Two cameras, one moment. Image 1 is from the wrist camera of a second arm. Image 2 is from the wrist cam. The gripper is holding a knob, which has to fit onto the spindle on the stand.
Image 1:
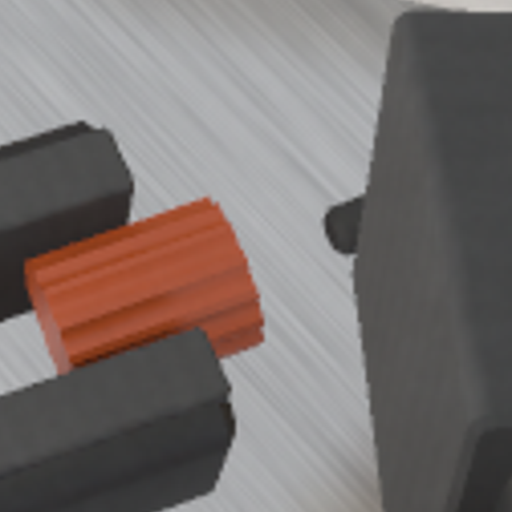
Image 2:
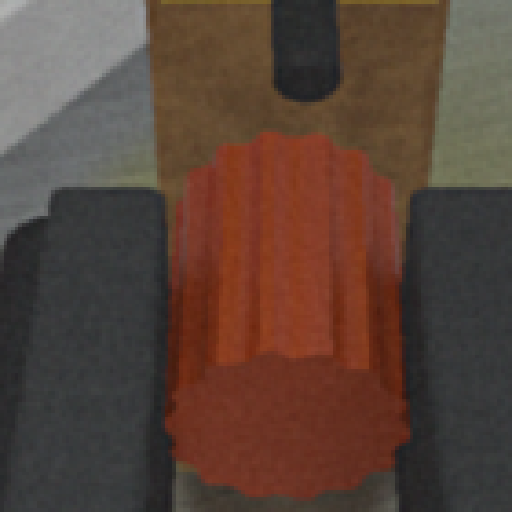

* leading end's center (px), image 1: [232, 271]
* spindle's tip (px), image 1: [331, 234]
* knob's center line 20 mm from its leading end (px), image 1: [60, 333]
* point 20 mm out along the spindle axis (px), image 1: [159, 299]
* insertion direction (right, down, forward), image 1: [0.93, -0.34, 0.15]
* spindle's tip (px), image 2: [307, 84]
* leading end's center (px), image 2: [286, 213]
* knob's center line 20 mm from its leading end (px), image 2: [286, 419]
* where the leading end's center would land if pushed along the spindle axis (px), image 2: [285, 121]
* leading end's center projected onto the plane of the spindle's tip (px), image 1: [320, 237]

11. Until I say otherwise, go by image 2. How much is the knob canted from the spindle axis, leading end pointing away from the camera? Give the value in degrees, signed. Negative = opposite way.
0

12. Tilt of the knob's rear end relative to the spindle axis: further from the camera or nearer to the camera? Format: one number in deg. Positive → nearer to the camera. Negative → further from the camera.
0

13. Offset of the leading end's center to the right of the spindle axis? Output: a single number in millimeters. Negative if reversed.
-1.8

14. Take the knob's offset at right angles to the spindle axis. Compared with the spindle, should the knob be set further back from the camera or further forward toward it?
Further forward

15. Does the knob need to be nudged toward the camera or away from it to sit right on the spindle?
Toward it
